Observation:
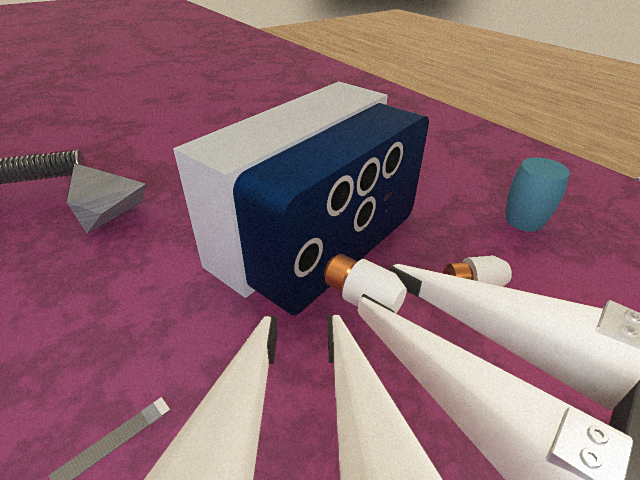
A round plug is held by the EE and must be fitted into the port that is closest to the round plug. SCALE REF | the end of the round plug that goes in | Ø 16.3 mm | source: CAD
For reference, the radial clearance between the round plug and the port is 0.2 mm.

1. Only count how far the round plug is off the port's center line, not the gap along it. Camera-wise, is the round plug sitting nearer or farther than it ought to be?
nearer

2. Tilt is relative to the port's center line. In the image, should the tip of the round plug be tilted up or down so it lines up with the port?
up

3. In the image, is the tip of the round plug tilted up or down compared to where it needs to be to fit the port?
down

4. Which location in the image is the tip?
[330, 267]

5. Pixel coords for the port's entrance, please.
[308, 257]

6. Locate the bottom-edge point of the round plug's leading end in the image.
[325, 277]

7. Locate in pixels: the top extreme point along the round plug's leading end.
[336, 256]

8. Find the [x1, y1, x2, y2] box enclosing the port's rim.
[298, 243, 319, 271]

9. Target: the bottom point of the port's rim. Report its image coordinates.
[301, 271]

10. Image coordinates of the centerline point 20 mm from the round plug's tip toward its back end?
[366, 285]

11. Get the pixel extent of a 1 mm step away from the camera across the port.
0.9

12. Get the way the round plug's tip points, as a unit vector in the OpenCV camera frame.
[-0.80, -0.38, 0.46]

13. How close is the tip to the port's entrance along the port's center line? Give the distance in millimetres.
17.9 mm

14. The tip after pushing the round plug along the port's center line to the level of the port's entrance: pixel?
[303, 251]

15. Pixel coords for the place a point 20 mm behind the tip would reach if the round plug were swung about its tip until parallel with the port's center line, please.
[365, 286]

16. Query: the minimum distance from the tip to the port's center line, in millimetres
8.3
